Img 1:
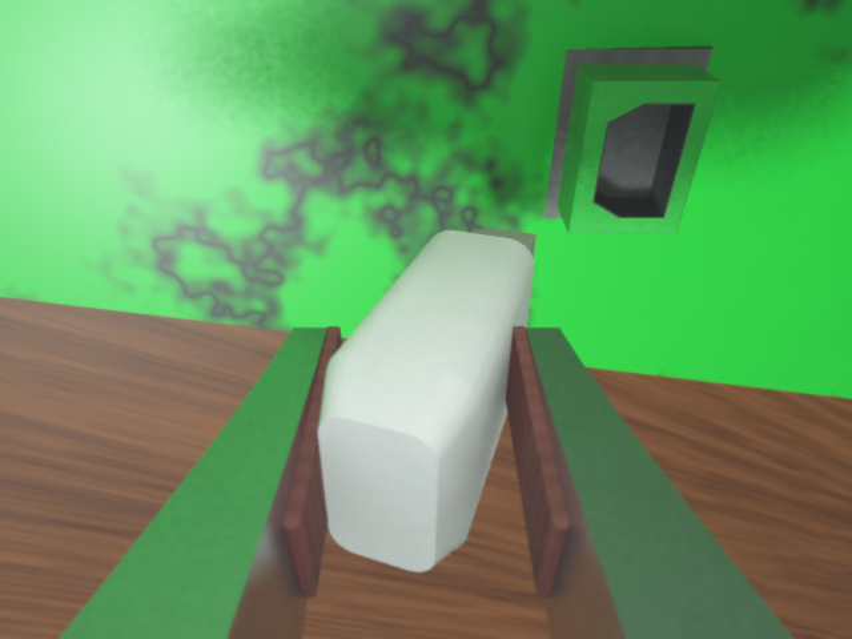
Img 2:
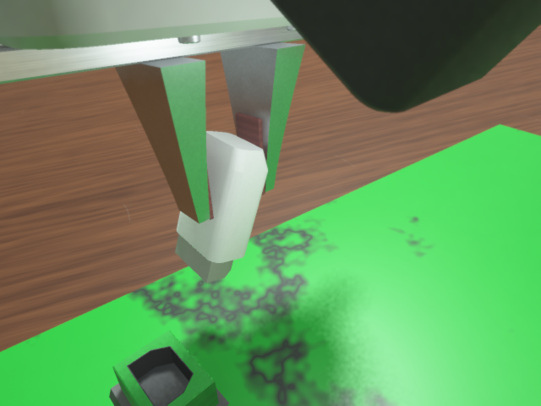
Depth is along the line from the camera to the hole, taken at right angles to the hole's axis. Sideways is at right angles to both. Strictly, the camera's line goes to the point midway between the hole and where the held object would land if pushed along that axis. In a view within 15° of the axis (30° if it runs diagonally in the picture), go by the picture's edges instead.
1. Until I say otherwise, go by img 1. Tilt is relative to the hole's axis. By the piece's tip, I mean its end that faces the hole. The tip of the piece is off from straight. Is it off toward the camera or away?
away
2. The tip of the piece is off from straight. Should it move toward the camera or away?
toward
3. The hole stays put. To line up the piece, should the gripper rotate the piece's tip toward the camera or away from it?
Rotate the tip 14° toward the camera.
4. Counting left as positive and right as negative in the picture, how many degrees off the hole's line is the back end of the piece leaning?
14°
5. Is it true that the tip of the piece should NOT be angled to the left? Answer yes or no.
no
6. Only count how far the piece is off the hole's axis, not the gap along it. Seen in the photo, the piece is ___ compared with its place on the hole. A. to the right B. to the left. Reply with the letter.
B
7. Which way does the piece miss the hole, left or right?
left
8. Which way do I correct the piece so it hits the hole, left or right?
right
